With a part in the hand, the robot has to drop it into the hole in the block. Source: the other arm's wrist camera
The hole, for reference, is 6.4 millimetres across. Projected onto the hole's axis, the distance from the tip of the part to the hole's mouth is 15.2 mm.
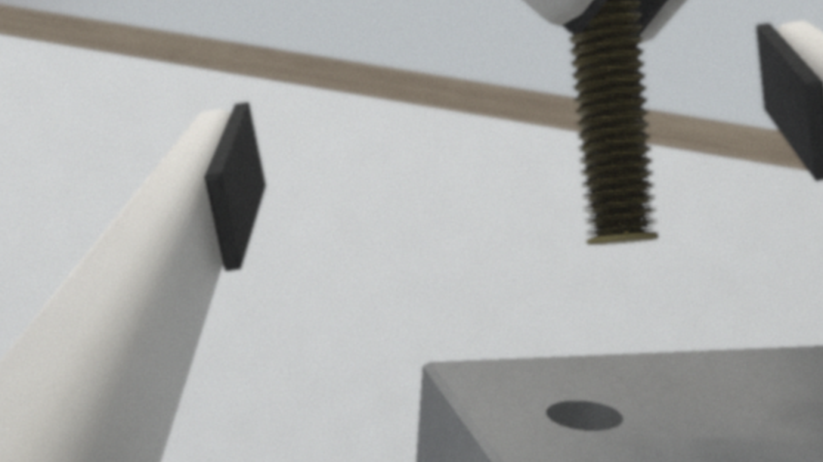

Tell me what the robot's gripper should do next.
Tilt the part's top 11° right and 19° toward the camera, pivoting on its tip. Move the part 2 mm left and 1 mm away from the camera. Then guide it straight in.
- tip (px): [622, 242]
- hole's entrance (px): [584, 415]
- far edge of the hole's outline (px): [586, 401]
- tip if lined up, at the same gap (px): [602, 237]
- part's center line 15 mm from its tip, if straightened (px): [642, 53]
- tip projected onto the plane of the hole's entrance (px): [604, 420]
